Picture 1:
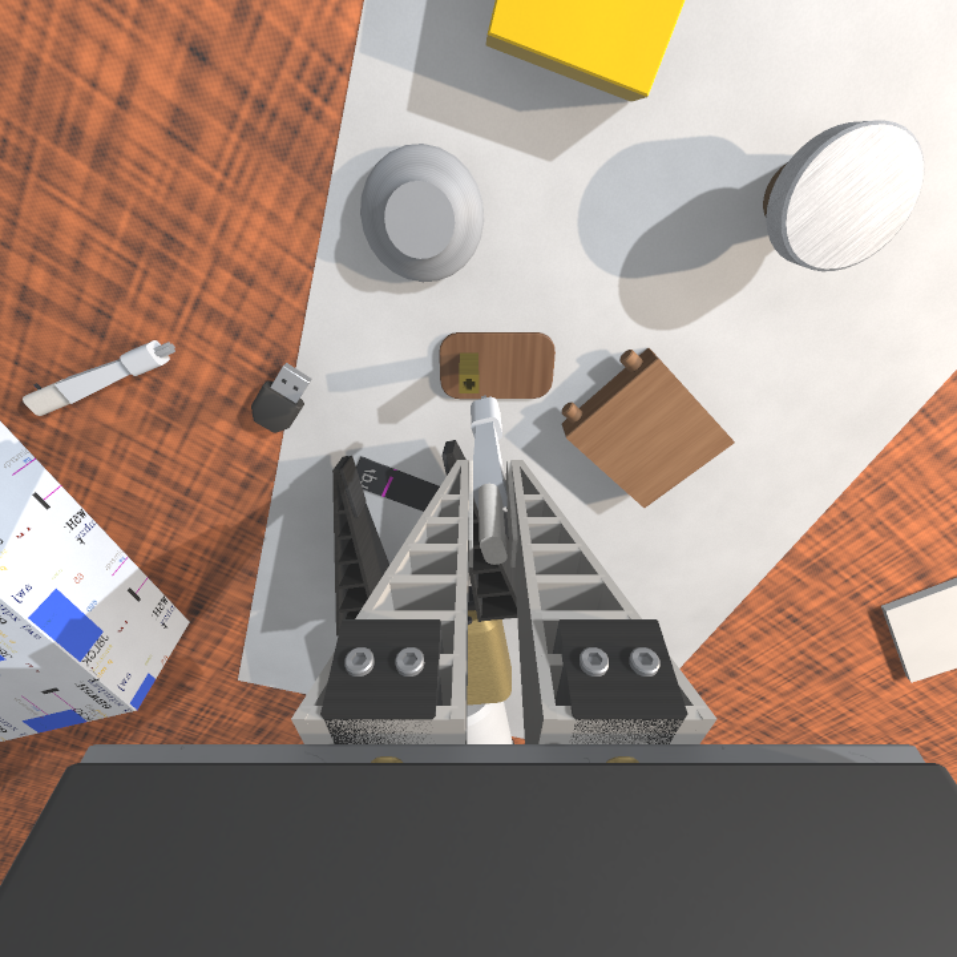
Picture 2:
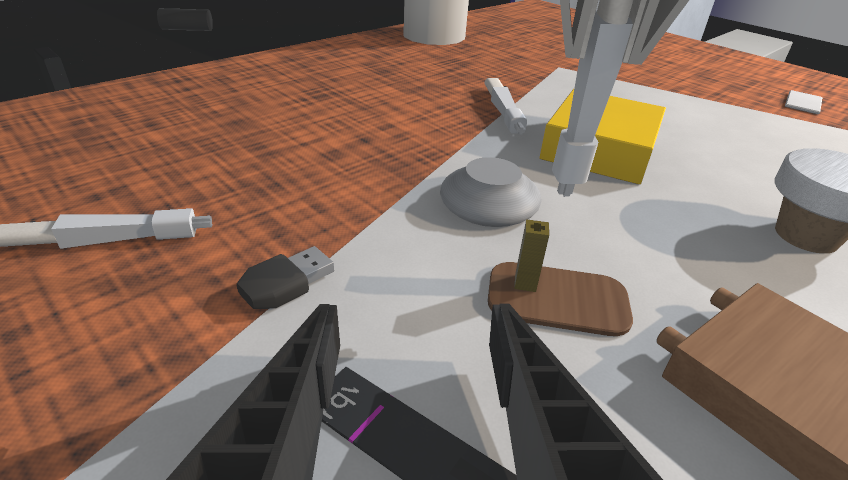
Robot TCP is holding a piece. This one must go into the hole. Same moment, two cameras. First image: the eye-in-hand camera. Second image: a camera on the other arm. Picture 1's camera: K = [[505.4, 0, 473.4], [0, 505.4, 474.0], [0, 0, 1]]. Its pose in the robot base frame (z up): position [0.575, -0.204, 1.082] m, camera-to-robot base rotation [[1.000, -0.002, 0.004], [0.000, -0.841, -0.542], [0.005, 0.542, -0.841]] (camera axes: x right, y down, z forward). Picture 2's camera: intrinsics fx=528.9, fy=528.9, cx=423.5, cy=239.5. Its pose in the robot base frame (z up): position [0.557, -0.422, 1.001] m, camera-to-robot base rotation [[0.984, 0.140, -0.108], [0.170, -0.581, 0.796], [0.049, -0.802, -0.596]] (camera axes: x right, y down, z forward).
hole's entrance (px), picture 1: (469, 384)
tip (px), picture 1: (485, 400)
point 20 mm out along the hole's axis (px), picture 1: (468, 407)
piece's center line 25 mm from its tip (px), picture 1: (487, 440)
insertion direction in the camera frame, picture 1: [0.00, -0.54, 0.84]
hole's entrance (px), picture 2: (537, 227)
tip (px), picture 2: (564, 192)
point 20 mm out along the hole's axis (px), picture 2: (549, 172)
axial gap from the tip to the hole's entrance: 14 mm
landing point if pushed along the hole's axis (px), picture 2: (555, 229)
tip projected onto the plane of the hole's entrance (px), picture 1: (484, 384)
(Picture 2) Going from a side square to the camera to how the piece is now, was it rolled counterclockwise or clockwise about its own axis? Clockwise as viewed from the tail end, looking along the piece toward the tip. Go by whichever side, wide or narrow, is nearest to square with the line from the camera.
counterclockwise
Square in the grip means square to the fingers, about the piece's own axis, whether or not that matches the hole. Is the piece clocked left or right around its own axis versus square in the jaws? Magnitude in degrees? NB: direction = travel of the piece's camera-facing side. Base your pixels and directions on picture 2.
Hard to tell from this view: probably between 11° right and 41° right. I'd look again from closer, or from another side.
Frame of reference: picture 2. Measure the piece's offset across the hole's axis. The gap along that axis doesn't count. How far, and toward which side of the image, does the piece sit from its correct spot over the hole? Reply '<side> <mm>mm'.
right 6mm
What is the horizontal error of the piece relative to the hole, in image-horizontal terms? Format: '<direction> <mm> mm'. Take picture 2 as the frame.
right 6 mm
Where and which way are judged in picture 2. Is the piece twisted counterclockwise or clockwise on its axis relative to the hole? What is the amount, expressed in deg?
Can't tell exactly from this view: somewhere between 10° clockwise and 20° counterclockwise. A closer look or another angle would help.
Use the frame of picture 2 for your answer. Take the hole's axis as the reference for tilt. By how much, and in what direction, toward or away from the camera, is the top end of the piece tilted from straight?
5° toward the camera
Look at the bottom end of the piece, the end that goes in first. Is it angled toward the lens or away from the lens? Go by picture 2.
away
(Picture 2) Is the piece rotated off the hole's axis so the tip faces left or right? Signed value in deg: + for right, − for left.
-1
